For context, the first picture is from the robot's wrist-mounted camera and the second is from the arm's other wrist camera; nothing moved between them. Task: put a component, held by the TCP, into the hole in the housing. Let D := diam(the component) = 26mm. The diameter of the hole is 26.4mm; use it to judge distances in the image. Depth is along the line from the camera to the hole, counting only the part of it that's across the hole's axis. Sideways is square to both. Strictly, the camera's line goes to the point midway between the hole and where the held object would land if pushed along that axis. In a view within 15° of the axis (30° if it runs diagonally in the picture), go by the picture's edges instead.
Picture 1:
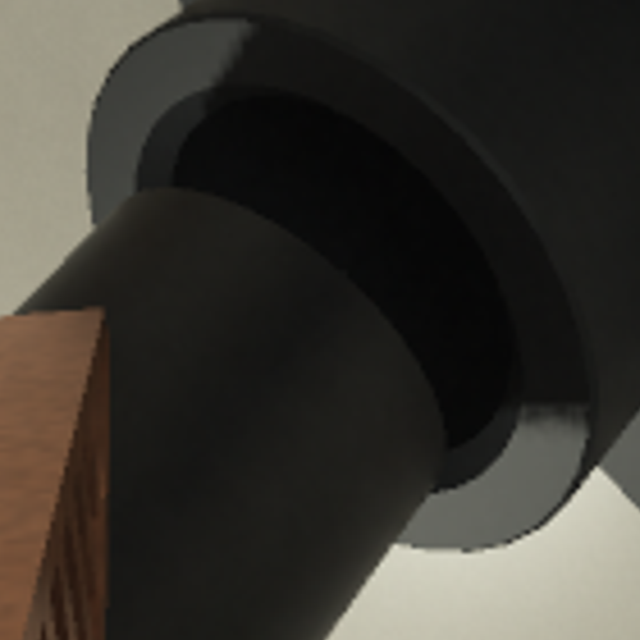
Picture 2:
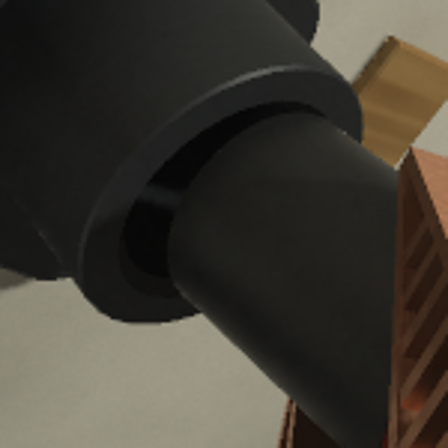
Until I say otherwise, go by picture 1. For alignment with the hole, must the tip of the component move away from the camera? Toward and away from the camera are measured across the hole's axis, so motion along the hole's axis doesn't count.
no
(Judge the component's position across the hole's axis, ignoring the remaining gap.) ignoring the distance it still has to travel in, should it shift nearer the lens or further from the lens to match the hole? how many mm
nearer the lens, 2.0 mm
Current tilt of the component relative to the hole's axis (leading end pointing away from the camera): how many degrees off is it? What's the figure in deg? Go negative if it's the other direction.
-8
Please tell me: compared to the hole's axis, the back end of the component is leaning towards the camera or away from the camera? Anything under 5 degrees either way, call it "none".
away
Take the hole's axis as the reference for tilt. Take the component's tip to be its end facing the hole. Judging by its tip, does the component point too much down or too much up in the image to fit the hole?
up
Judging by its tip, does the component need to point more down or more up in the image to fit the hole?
down
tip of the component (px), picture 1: (270, 346)
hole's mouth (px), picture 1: (314, 294)
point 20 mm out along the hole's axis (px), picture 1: (105, 489)
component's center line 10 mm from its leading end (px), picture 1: (173, 462)
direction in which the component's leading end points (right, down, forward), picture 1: [0.58, -0.55, 0.60]
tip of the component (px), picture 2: (261, 210)
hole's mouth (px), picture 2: (232, 203)
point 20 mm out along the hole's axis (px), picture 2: (333, 320)
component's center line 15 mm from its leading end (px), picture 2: (345, 280)
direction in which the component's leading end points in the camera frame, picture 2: [-0.67, -0.47, 0.57]
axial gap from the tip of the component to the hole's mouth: 3.8 mm
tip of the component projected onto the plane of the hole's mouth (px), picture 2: (243, 189)
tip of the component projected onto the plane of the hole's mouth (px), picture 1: (305, 313)
